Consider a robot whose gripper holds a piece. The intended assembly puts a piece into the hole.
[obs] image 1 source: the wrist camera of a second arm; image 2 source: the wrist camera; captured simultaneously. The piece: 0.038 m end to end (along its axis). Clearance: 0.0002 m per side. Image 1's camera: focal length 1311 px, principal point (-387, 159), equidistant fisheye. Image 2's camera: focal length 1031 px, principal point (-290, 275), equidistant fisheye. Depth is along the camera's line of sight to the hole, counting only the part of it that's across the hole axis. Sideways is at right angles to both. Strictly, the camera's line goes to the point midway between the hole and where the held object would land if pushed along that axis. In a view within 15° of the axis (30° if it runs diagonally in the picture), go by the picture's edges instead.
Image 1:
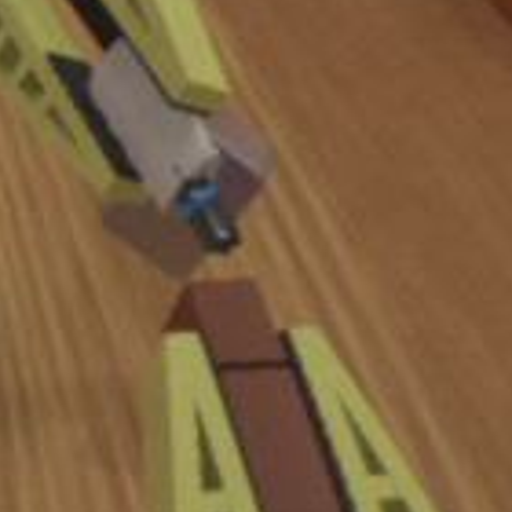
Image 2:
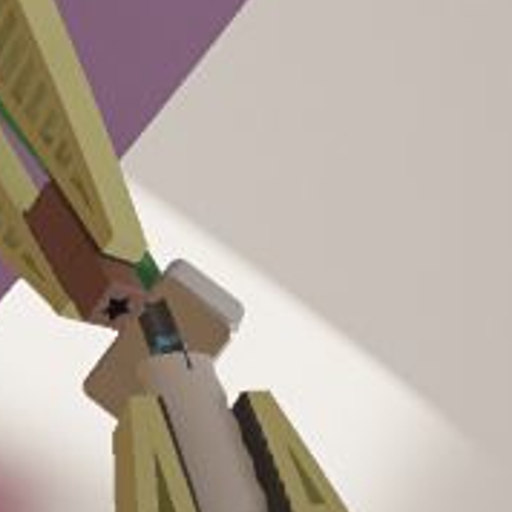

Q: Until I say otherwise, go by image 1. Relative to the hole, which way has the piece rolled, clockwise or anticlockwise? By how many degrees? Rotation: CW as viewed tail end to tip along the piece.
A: Can't tell exactly from this view: somewhere between 15° anticlockwise and 47° anticlockwise. I'd look again from closer, or from another side.
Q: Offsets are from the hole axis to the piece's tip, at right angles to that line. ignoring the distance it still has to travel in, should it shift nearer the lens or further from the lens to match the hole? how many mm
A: nearer the lens, 15.8 mm
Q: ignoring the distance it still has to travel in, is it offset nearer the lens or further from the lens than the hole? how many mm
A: further from the lens, 15.8 mm
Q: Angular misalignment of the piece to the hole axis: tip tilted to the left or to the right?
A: Right
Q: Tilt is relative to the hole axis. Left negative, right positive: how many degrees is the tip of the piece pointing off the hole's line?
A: 8°
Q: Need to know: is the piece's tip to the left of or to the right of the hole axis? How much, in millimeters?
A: Right, 4.8 mm
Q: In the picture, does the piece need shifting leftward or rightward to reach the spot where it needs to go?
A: It needs shifting leftward.
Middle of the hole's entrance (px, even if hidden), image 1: (208, 304)
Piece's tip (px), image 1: (227, 244)
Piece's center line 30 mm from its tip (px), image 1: (134, 95)
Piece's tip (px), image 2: (153, 309)
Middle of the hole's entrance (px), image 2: (116, 308)
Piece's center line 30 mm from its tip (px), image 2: (214, 474)
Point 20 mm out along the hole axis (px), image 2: (161, 388)
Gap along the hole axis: 18.2 mm
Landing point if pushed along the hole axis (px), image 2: (109, 238)
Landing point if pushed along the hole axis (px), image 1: (269, 355)
